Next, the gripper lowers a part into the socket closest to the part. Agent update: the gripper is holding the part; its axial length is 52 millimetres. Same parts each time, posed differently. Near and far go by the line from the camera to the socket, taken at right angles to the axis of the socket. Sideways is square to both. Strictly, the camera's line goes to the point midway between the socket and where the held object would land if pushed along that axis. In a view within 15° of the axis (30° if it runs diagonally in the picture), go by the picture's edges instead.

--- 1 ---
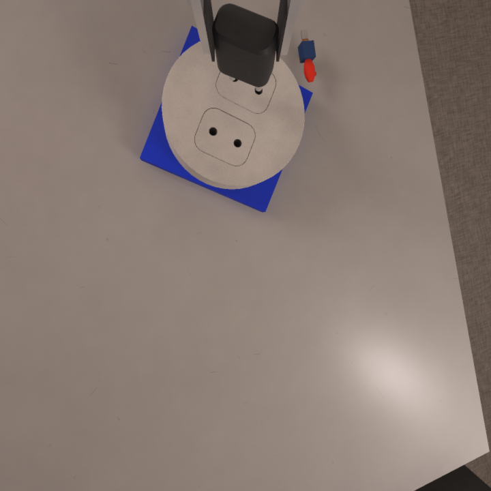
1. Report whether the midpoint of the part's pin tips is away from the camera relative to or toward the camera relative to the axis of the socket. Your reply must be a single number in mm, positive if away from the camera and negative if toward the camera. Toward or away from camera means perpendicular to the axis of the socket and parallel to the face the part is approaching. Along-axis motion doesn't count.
-6.0
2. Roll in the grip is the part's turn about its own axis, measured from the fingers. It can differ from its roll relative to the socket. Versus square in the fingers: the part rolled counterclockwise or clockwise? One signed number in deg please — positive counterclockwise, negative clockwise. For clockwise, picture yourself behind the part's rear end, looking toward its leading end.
-21.9
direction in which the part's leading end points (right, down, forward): [0.00, 0.00, 1.00]

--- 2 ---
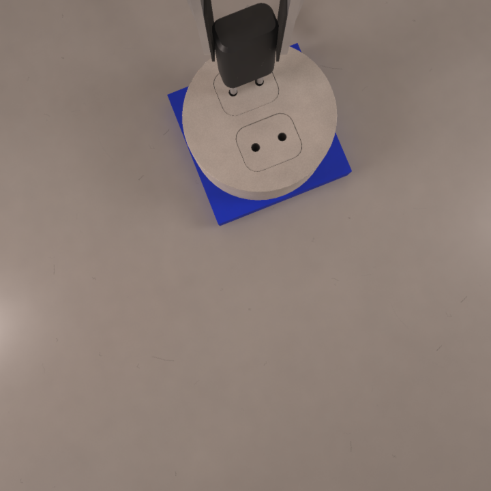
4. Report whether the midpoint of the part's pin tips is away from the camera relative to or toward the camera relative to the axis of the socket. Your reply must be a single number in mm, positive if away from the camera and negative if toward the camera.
0.0
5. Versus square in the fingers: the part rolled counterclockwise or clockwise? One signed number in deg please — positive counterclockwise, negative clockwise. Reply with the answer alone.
21.6
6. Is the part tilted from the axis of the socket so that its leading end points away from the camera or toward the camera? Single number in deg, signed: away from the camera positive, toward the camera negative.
-0.6
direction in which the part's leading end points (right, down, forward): [0.02, 0.06, 1.00]

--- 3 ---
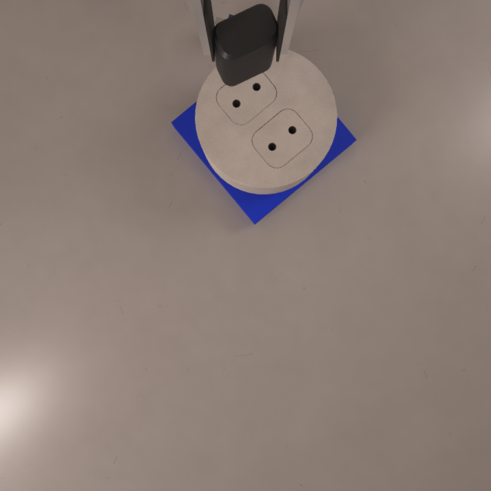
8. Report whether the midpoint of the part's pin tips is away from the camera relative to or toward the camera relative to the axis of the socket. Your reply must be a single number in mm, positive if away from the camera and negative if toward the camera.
2.6
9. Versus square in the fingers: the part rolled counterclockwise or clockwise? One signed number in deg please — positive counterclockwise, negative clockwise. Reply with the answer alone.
25.4
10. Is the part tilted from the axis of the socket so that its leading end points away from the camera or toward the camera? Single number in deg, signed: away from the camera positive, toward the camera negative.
4.8
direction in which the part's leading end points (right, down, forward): [-0.04, -0.08, 1.00]

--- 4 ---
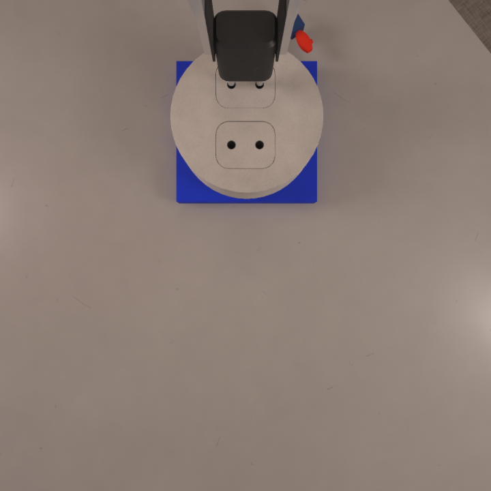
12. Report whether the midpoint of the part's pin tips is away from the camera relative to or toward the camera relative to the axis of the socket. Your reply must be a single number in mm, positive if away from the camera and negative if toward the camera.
0.0
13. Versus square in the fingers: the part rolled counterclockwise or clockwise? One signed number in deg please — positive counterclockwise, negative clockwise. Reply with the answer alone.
0.0
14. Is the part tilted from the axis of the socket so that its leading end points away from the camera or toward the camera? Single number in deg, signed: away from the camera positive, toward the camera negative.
0.0
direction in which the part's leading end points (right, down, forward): [0.00, 0.00, 1.00]
